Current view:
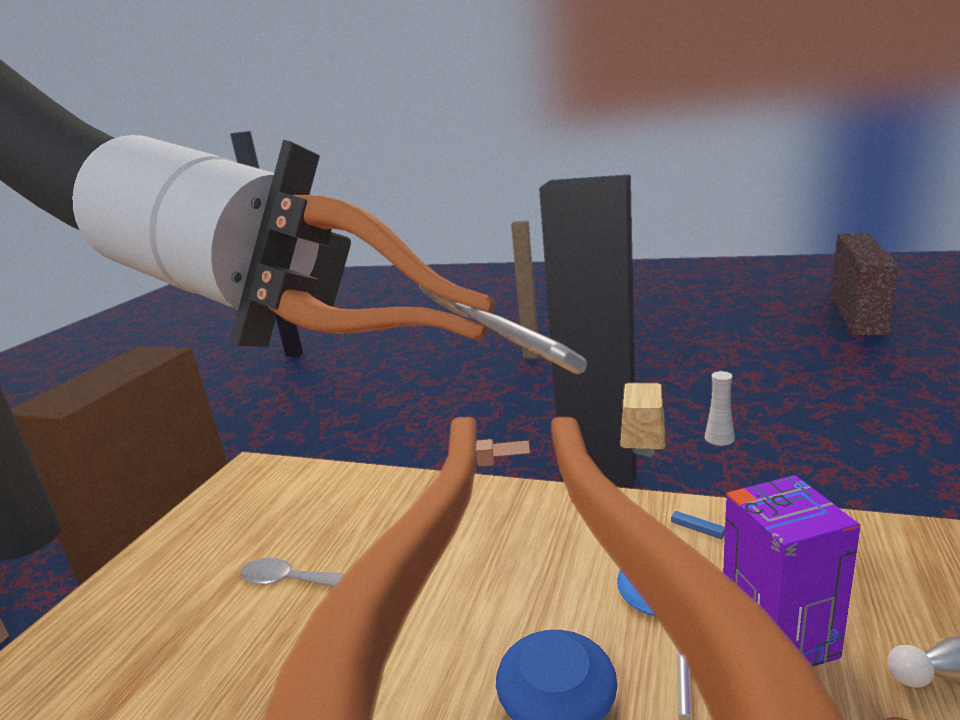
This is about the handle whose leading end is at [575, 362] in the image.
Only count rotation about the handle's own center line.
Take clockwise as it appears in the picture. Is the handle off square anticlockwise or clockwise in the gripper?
Clockwise

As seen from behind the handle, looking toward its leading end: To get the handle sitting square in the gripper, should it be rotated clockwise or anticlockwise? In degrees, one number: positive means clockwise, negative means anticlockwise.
+14

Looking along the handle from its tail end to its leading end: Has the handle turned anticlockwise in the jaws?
Yes

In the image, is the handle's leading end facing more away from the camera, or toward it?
Toward
